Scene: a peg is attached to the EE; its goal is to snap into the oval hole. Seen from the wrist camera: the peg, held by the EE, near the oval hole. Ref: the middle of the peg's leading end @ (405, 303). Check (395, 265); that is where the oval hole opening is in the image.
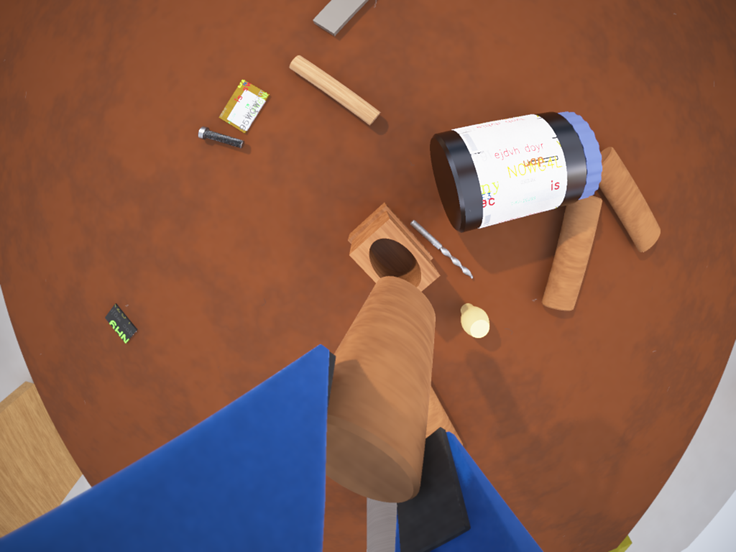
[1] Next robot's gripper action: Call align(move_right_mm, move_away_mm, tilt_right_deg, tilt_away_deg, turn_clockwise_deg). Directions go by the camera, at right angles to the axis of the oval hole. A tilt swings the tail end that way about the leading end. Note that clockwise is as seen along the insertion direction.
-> align(0.1, -5.0, 11, 4, 7)
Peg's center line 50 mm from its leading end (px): (388, 364)
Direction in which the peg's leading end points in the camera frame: [0.20, -0.29, 0.94]
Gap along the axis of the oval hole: 42 mm
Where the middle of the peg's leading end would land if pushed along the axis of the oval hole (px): (397, 273)
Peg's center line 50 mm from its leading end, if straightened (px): (422, 367)
